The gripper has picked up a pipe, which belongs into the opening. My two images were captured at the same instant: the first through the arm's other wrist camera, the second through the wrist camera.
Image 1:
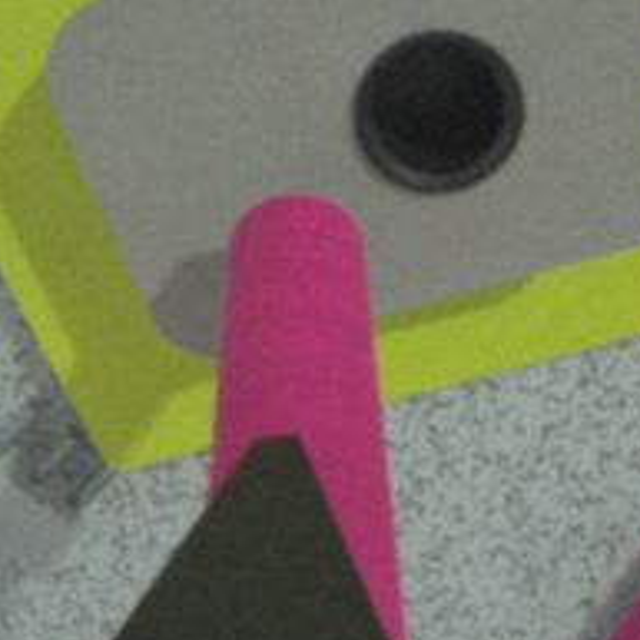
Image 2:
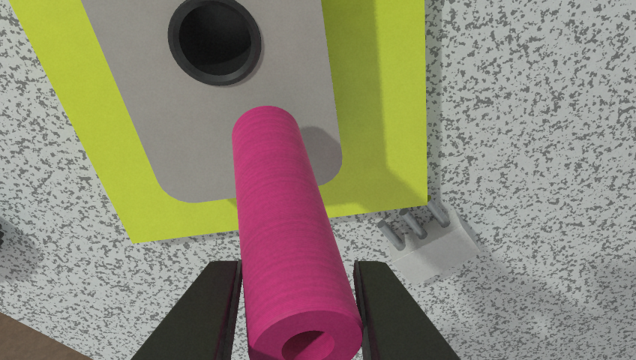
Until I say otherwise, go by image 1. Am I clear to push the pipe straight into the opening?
No. Swing the pipe's tail end 9 deg to the near side, pivoting on its leading end. Shift the pipe 25.2 mm right and 14.3 mm to the near side. Then push it straight in.
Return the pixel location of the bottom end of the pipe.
(295, 251)
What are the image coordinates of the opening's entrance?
(440, 115)
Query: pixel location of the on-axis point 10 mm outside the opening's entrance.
(449, 135)
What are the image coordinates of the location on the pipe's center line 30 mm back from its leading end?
(297, 387)
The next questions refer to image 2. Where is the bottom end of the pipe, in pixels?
(266, 136)
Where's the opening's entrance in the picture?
(214, 43)
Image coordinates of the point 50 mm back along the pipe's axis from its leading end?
(288, 247)
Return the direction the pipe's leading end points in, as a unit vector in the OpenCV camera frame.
[-0.19, -0.56, 0.80]
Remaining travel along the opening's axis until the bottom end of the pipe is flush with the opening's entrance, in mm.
11.8 mm
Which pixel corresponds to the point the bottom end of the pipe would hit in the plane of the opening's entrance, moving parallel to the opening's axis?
(268, 118)
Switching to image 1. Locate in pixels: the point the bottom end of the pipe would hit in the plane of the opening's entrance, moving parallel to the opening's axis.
(297, 220)
